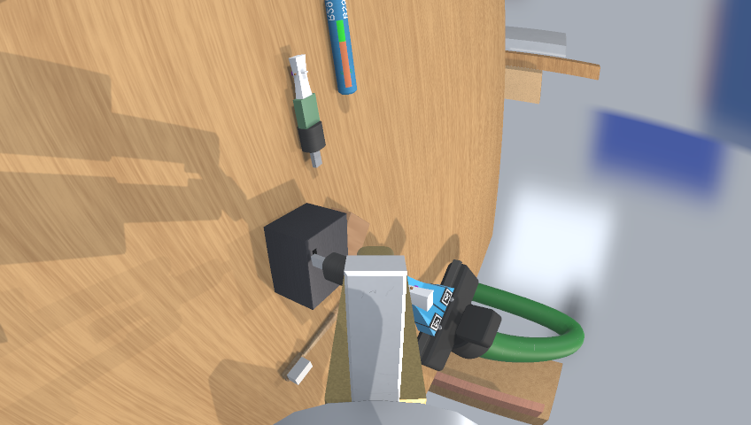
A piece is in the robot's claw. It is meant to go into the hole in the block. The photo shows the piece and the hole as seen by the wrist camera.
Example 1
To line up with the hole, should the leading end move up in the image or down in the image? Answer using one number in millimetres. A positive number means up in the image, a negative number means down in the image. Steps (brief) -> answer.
Leading end at [313, 259], hole at [314, 254]
Gap along the axis ≈ 2.3 mm
Pushed straight in, it lands at [310, 258]
Its miss has a component of 5.2 px down in the image
Scale that way ≈ 1.7 px/mm
Offset = 5.2 / 1.7 = 3.1 mm
Answer: 3.1
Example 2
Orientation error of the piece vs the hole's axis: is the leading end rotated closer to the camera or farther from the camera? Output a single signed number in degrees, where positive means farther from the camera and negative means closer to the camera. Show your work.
If it were straight, the piece would be seen about 57° from end-on
It's seen about 50° from end-on
Its back end leans 57 - 50 = 7° closer to the camera, so its leading end points farther from the camera
Answer: 7
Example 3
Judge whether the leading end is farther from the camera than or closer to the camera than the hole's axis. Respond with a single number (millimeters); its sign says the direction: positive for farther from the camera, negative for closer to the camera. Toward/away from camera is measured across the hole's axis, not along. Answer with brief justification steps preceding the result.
Leading end at [313, 259], hole at [314, 254]
Gap along the axis ≈ 2.3 mm
Pushed straight in, it lands at [310, 258]
Its miss has a component of 3.0 px closer to the camera
Scale that way ≈ 0.95 px/mm
Offset = 3.0 / 0.95 = 3.2 mm
Answer: -3.2
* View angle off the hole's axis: 56°
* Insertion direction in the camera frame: [-0.87, -0.22, 0.44]
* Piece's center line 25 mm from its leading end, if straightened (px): [349, 272]
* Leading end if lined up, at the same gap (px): [318, 255]
